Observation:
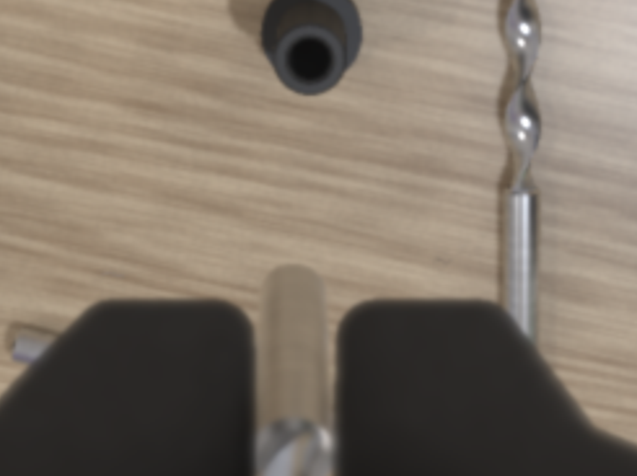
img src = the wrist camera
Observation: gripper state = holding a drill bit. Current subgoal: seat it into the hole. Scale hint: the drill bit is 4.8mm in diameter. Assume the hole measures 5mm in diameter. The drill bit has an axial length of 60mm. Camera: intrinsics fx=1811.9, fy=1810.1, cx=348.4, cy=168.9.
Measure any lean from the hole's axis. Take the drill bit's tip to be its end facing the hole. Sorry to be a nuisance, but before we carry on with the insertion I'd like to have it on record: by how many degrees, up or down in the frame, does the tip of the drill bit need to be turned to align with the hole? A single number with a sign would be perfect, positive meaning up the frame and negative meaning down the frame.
-2°

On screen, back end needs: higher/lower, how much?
Higher, 2°
